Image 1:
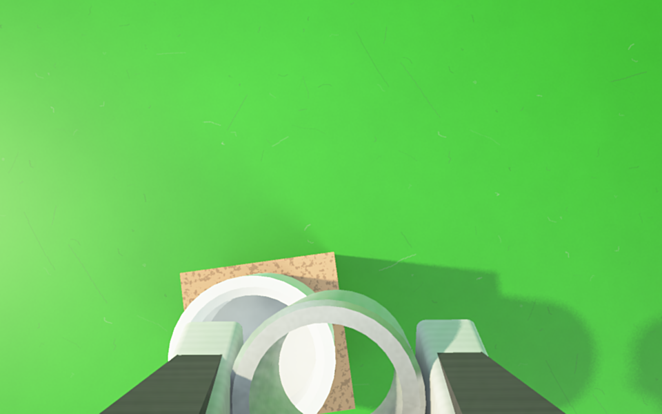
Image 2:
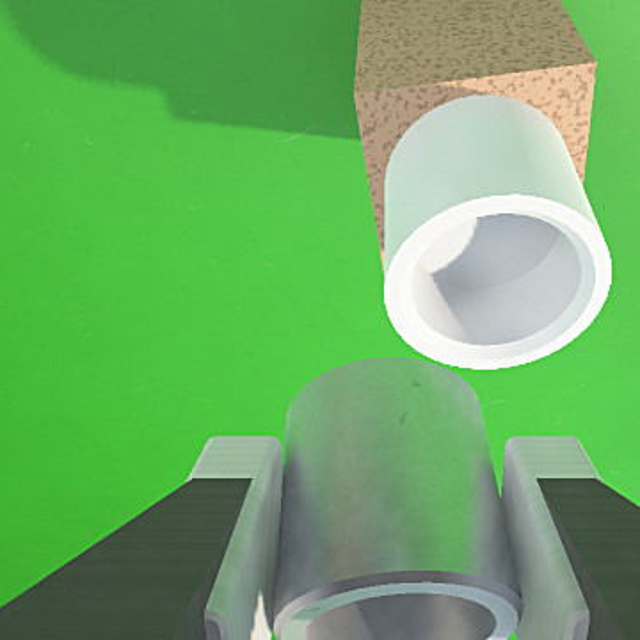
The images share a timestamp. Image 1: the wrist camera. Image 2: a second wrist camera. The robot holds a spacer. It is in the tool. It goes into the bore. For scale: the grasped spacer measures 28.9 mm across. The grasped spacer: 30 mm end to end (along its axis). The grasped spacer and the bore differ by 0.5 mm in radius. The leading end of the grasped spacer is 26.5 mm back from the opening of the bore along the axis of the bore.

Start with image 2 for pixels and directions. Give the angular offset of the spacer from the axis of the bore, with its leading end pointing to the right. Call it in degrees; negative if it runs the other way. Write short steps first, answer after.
Leading end at x=384, y=424
30 mm back along its center line: x=400, y=631
If it were straight, that would be at x=383, y=631
The difference has a component of 16.6 px to the right
At about 8.62 px/mm, that's 16.6 / 8.62 = 1.9 mm
Its rear end leans asin(1.9 / 30) = 4° that way, so its leading end points to the left
Final answer: -4
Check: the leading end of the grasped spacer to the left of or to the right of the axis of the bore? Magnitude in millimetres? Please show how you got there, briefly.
Leading end at x=384, y=424, bore at x=496, y=293
Gap along the axis ≈ 26.5 mm
Pushed straight in, it lands at x=384, y=305
Its miss has a component of 112.1 px to the left
Scale that way ≈ 5.7 px/mm
Offset = 112.1 / 5.7 = 19.7 mm
Final answer: Left, 19.7 mm
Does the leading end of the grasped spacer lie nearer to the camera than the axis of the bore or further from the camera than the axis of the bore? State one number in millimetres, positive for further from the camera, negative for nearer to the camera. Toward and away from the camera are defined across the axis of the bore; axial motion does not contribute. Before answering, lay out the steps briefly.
Leading end at x=384, y=424, bore at x=496, y=293
Gap along the axis ≈ 26.5 mm
Pushed straight in, it lands at x=384, y=305
Its miss has a component of 1.7 px further from the camera
Scale that way ≈ 4.29 px/mm
Offset = 1.7 / 4.29 = 0.4 mm
Final answer: 0.4
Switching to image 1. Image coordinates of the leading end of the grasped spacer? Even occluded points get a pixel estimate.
x=336, y=365
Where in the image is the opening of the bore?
x=251, y=359
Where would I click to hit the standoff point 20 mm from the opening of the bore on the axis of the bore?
x=239, y=375
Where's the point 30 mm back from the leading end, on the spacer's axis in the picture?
x=325, y=400
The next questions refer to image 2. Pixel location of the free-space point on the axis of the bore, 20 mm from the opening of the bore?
x=512, y=378
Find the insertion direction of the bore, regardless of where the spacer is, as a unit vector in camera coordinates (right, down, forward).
[0.00, -0.72, 0.69]
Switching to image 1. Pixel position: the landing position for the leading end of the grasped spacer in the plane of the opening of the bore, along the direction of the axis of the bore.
x=335, y=346
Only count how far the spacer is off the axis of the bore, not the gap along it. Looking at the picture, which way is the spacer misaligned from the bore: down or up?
Up
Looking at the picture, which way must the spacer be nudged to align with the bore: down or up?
Down
